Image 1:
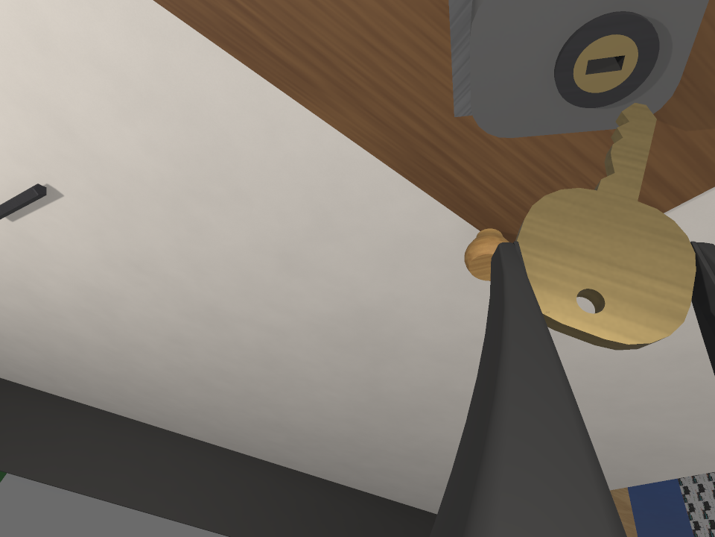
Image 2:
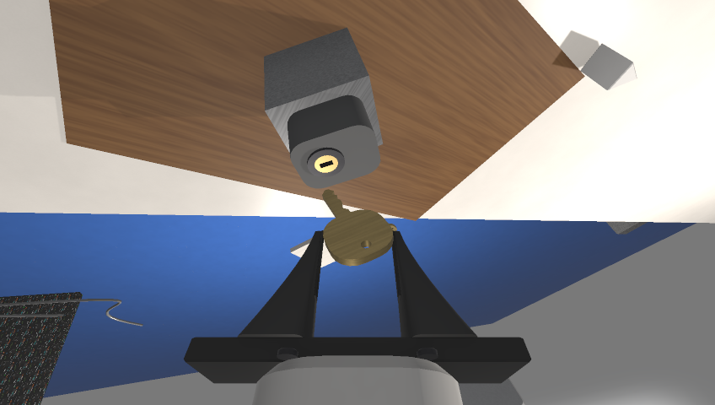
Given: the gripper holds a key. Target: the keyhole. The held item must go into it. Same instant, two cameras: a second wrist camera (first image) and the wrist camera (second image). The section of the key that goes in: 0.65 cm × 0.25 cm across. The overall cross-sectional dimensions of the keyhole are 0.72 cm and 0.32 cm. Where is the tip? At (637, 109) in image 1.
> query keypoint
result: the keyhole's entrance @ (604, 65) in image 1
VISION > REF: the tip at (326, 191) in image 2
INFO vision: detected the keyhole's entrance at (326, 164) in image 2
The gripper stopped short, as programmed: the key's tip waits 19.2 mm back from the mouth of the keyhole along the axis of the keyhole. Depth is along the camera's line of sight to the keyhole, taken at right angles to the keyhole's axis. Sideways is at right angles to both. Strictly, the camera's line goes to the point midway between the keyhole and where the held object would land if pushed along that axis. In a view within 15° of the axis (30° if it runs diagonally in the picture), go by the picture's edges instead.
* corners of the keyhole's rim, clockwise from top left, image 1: (588, 60), (625, 55), (621, 70), (585, 74)
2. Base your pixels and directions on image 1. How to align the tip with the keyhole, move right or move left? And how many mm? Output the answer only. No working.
2 mm left
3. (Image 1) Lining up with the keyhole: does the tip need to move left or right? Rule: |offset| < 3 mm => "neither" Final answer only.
neither
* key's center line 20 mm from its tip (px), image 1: (616, 188)
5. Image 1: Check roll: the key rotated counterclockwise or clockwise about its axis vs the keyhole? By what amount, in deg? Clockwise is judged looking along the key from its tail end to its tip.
12° clockwise
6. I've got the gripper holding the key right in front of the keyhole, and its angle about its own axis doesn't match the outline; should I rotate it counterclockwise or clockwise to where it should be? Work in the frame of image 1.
Rotate it 12° counterclockwise.
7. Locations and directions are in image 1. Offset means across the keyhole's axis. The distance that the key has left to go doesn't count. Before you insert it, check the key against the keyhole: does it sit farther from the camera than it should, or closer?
Farther
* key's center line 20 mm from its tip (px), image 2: (342, 213)
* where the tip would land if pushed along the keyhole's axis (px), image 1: (616, 67)
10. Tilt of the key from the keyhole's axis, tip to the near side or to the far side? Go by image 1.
near side
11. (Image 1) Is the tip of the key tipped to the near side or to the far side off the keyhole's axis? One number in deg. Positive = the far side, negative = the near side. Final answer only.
-2
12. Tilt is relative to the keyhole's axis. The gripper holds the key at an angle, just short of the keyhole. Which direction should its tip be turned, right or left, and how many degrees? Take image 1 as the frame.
Left, 22 degrees
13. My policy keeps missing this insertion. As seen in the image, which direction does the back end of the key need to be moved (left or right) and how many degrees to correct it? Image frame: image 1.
Right, 22 degrees
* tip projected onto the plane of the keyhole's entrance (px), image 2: (321, 164)
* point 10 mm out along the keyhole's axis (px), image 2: (329, 177)
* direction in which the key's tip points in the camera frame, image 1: [0.42, -0.84, 0.34]
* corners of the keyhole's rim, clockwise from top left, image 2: (319, 164), (331, 160), (333, 164), (320, 168)
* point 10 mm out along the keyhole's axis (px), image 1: (613, 85)
